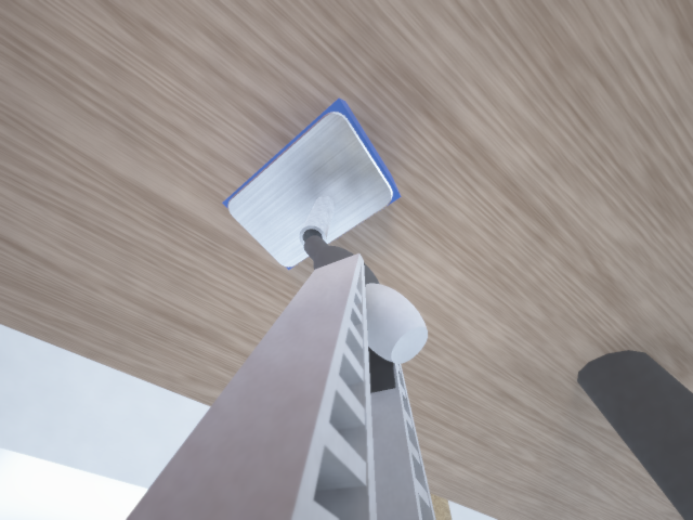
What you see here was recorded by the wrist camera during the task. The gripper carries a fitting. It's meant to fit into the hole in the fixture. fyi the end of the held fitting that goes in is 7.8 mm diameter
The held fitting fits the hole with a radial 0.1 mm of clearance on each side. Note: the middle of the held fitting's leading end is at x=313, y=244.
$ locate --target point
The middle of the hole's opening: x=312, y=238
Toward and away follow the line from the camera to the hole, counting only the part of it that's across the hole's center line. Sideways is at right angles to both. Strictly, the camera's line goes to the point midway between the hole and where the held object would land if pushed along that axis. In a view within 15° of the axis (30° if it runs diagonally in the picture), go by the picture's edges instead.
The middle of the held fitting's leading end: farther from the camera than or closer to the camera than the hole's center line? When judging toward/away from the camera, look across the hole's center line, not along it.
closer
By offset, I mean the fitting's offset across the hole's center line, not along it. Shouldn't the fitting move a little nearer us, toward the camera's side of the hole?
No
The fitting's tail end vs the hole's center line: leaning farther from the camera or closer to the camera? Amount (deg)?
closer, 15°
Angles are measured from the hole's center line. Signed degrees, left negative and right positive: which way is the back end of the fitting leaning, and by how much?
+28°
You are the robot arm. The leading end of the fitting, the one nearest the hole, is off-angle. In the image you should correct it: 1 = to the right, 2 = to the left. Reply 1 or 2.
1
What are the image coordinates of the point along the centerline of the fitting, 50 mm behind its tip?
x=397, y=332
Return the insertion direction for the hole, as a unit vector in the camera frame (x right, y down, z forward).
[0.06, -0.52, 0.85]
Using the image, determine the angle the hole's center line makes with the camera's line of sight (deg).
28°
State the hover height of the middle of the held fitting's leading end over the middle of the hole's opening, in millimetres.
8.9 mm
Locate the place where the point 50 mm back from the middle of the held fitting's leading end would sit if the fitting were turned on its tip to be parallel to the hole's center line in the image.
x=271, y=359
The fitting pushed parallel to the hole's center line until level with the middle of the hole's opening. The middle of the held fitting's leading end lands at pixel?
x=317, y=234
